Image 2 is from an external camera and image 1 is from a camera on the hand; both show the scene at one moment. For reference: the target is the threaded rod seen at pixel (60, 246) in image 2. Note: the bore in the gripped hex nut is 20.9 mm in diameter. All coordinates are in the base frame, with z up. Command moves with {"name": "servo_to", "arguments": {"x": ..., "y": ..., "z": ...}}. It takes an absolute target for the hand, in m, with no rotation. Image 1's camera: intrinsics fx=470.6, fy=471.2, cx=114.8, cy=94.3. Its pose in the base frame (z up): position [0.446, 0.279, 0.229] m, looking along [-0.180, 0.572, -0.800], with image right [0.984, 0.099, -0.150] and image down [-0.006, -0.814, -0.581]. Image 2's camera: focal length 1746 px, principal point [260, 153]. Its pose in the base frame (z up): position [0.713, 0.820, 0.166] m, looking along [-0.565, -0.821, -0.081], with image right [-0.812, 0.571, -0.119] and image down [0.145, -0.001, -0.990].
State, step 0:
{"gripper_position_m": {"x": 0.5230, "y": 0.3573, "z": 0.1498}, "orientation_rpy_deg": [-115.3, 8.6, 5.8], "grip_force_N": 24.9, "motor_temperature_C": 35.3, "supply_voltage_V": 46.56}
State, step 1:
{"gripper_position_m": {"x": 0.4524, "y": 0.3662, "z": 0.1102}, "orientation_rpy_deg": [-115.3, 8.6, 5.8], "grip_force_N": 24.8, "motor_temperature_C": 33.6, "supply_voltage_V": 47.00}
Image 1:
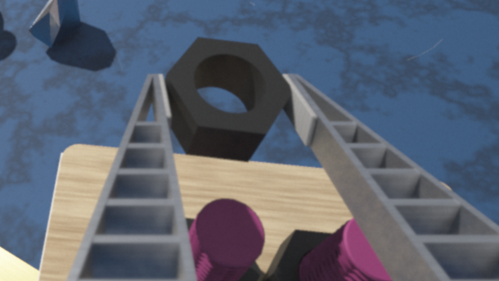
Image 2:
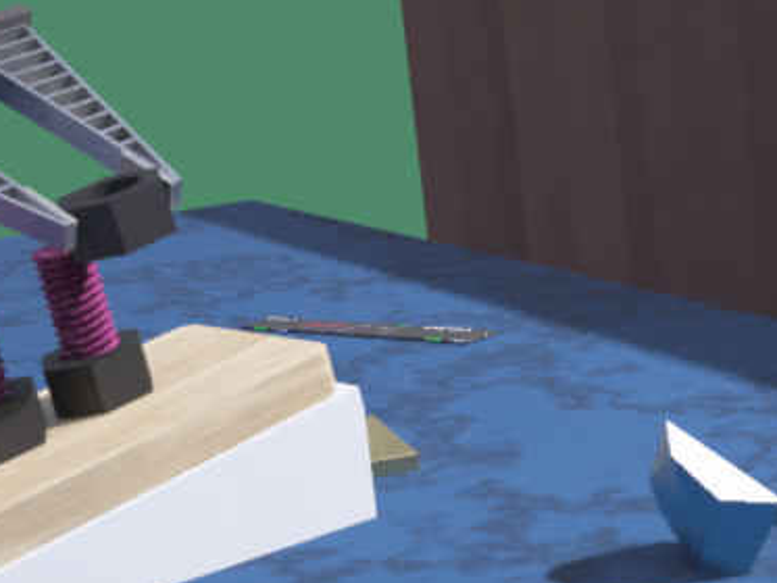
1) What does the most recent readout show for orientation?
[-115.3, 8.6, 5.8]
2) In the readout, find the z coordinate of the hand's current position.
0.1102
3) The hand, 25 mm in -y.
{"name": "servo_to", "arguments": {"x": 0.4524, "y": 0.3412, "z": 0.1102}}
